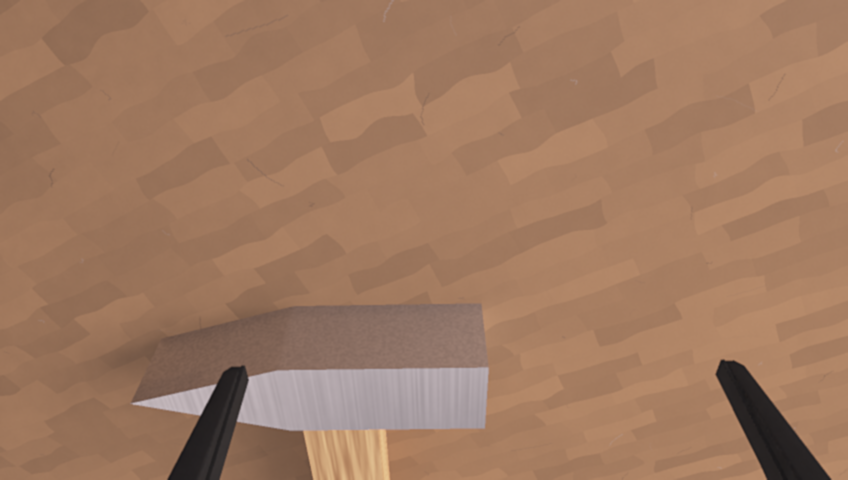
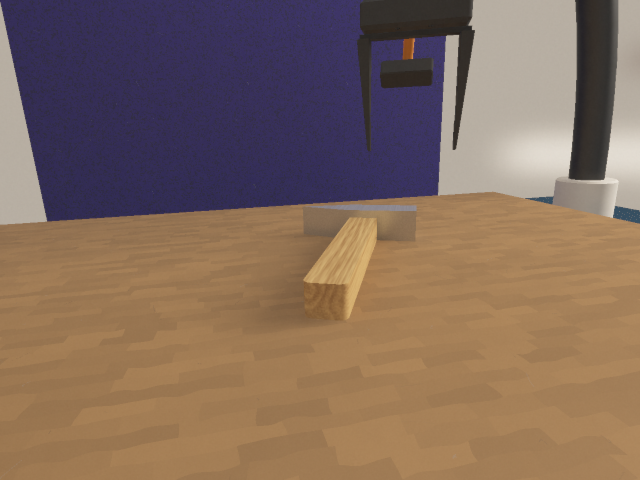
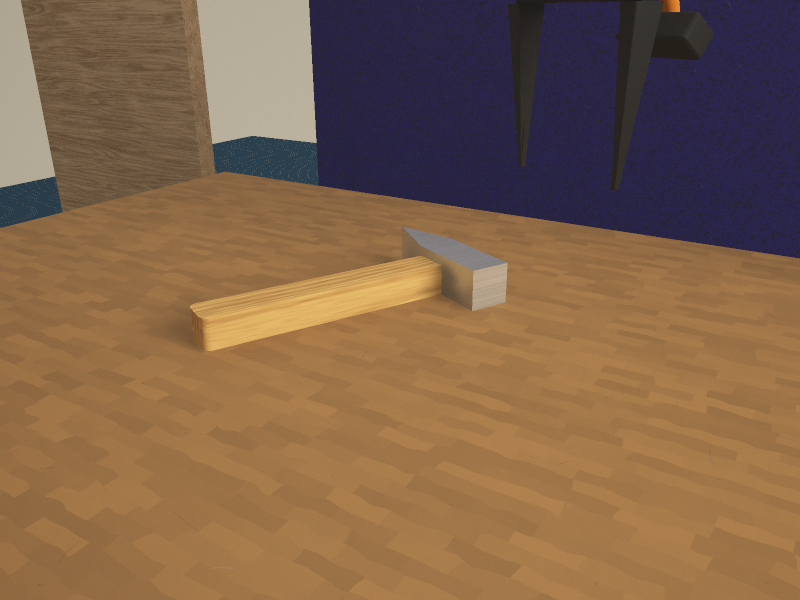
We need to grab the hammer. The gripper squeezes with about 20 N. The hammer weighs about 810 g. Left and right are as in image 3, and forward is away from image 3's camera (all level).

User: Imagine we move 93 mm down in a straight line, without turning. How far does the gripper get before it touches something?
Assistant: About 87 mm
